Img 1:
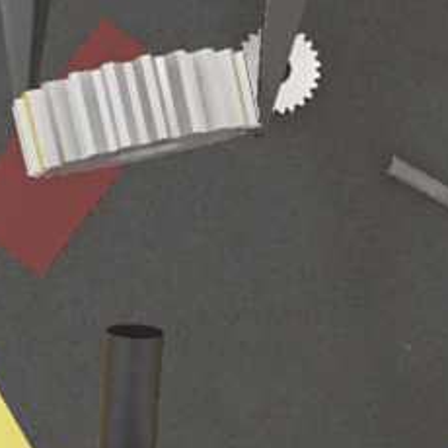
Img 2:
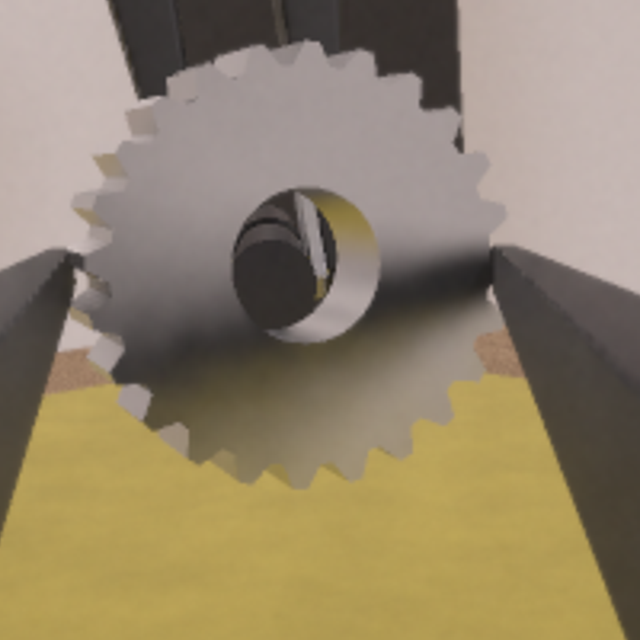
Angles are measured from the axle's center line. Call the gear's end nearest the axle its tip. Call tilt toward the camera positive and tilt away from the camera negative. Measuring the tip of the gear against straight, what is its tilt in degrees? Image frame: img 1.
+2°
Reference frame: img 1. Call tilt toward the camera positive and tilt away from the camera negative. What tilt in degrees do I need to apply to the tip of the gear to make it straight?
-2°
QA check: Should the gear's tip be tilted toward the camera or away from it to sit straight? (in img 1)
The tip should be tilted 2° away from the camera.
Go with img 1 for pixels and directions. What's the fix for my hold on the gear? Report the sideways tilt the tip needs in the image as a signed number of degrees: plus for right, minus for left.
-17°
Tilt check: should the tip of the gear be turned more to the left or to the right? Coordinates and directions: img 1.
left
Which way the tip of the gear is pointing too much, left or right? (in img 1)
It points too much to the right.
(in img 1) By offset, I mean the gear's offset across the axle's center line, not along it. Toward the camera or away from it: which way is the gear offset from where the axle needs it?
Toward
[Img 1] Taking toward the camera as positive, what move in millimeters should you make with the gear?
-5.3 mm
